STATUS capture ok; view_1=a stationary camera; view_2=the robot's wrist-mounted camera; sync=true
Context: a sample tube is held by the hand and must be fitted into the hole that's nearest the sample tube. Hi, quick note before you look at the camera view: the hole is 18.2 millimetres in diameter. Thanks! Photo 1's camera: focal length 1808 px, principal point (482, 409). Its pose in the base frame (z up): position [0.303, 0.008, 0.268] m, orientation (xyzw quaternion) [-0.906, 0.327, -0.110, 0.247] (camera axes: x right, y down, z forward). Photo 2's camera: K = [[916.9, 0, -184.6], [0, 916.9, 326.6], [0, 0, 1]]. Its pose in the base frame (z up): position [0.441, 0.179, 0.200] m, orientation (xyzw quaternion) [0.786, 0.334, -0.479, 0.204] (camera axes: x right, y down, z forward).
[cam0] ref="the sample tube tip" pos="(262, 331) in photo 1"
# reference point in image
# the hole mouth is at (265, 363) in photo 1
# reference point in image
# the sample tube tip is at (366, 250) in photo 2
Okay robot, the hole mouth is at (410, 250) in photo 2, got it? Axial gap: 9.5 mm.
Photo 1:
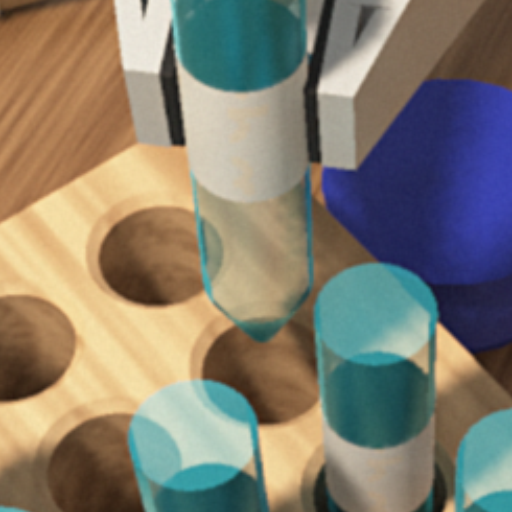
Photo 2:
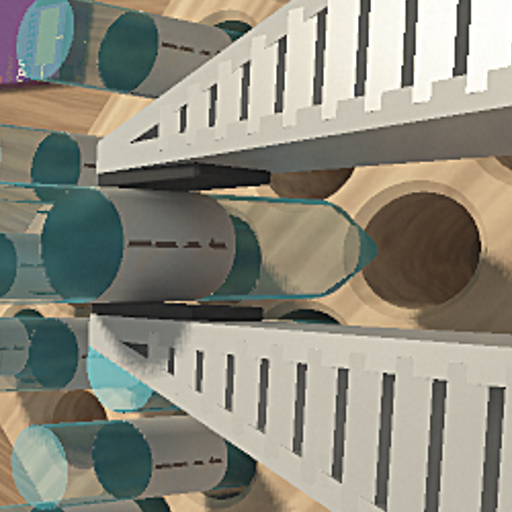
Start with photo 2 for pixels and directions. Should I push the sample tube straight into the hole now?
Yes. It's lined up and straight, so guide it straight in.
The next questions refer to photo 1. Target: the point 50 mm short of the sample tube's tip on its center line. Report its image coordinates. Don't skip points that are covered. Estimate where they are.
(244, 85)
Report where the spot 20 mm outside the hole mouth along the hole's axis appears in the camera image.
(255, 281)
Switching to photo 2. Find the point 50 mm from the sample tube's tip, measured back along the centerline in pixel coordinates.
(121, 245)
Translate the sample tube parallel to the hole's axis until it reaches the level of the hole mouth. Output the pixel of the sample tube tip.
(403, 252)
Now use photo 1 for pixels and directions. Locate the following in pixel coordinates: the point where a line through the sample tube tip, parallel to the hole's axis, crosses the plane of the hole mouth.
(267, 369)
